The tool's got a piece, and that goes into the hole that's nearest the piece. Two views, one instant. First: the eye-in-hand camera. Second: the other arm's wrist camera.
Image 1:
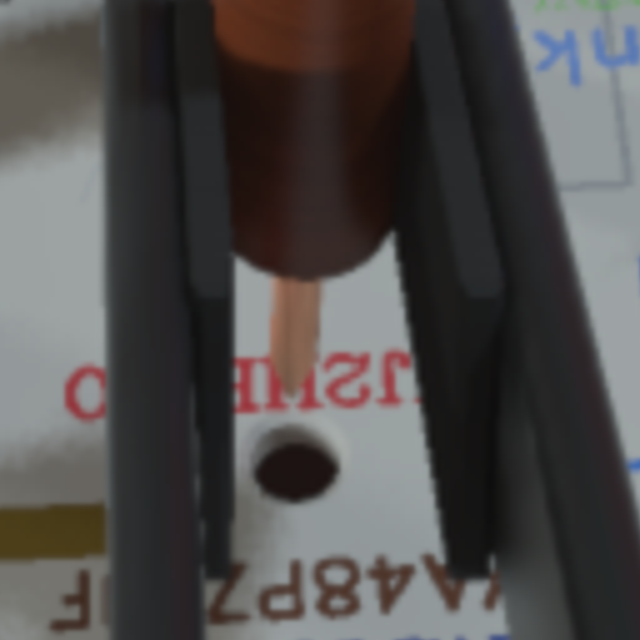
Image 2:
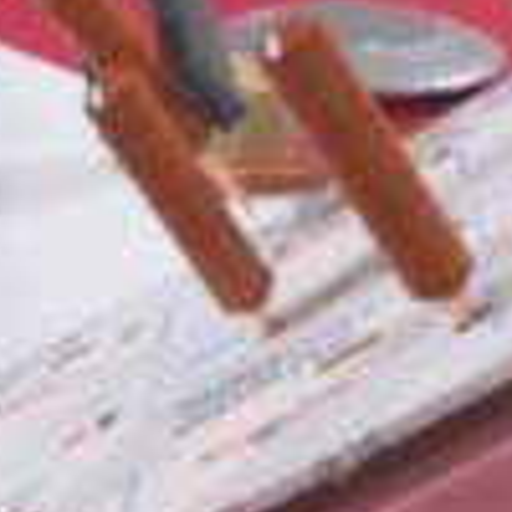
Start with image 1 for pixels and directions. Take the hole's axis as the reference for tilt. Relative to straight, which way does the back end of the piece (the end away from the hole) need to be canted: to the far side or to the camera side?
Camera side
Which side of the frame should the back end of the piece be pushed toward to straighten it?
Left
